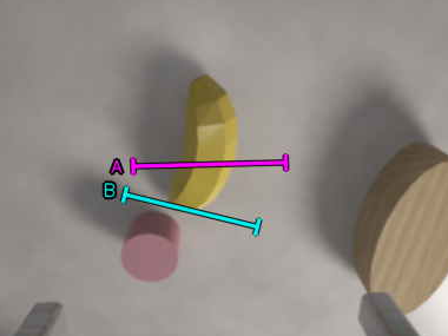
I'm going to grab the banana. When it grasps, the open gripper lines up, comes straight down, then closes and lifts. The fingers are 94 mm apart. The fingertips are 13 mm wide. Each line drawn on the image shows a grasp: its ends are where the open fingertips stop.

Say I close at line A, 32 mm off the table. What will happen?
The fingers miss it, and close on air.
